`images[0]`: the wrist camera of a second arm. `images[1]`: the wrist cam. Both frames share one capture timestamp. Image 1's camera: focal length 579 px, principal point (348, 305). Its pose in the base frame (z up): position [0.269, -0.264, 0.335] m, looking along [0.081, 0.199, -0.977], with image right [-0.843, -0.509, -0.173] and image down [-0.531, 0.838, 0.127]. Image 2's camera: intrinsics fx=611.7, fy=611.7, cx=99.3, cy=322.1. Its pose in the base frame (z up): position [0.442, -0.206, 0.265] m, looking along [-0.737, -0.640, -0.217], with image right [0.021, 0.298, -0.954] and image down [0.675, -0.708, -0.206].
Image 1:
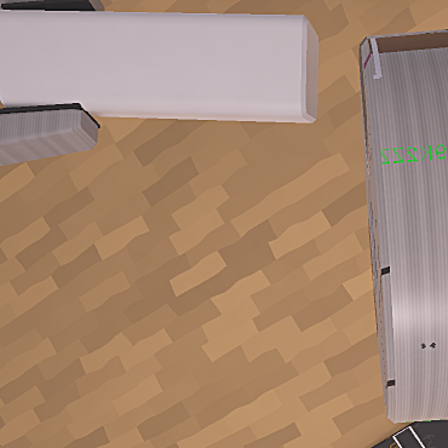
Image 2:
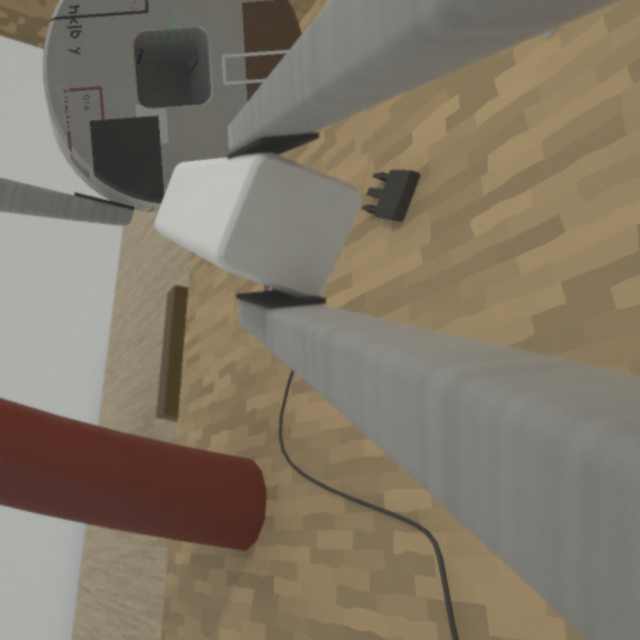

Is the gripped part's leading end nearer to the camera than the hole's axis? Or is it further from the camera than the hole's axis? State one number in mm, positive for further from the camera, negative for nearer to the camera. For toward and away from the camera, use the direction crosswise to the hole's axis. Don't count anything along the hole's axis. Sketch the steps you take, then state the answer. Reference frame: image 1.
Image 1: tip at (312, 73), hole at (372, 238)
Image 2: tip at (198, 207), hole at (173, 67)
Let g be the gap along the axis, d the offset away from image 1's camera, and s the offset downward in image 1
s ≈ -32.3 mm
In image 1 it looks 9.9 mm out along the axis: 1.0 g + 0.02 d = 9.9
In image 2 it looks 21.5 mm across the axis (right is positive): 1.0 d - 0.1 s = 21.5
Solving: g = 9.5 mm, d = 18.3 mm
Answer: 18.3

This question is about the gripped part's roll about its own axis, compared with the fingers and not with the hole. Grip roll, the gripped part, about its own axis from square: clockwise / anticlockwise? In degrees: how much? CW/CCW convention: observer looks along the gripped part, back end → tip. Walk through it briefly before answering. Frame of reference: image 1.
Across its tip, its midline runs from (311, 116) to (313, 28)
Square in the fingers, that would run from (309, 110) to (315, 36)
So it's rolled about 25° clockwise
Answer: clockwise, 25°

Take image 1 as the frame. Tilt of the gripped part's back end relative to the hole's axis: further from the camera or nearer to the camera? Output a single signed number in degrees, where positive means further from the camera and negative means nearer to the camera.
4

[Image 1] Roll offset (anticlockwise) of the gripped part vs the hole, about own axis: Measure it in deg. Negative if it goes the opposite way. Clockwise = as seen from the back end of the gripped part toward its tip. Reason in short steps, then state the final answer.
Across its tip, its midline runs from (311, 116) to (313, 28)
Matched to the hole, that would run from (309, 111) to (315, 36)
So it's rolled about 24° clockwise
Answer: -24

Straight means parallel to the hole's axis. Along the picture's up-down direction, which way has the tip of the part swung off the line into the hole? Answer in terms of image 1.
Downward
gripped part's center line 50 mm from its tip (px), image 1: (78, 67)
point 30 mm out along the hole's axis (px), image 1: (215, 250)
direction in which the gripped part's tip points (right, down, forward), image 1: [1.00, 0.05, -0.07]
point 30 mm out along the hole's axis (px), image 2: (195, 23)
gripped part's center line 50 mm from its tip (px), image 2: (263, 222)
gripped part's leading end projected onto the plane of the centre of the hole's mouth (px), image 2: (191, 210)
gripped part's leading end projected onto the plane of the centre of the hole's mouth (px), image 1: (358, 69)

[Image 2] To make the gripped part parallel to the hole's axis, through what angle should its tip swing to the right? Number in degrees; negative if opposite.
2

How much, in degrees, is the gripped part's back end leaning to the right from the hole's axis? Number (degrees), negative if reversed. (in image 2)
2

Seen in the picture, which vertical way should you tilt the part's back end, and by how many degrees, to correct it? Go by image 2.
Up, 8°
